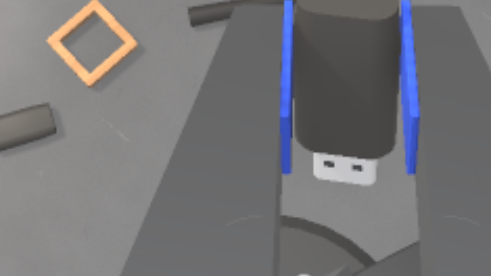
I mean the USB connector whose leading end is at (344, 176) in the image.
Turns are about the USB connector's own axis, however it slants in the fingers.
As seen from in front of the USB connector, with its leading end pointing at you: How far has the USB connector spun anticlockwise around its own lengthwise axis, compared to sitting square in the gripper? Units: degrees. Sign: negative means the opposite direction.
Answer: 10
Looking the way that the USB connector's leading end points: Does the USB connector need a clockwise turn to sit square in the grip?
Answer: No
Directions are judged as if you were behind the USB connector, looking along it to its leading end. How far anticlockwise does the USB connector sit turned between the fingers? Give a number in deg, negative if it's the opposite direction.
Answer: -10
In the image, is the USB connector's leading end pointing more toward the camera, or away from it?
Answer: Away
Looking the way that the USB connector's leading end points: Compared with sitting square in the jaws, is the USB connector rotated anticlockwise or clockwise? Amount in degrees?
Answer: 10 degrees clockwise
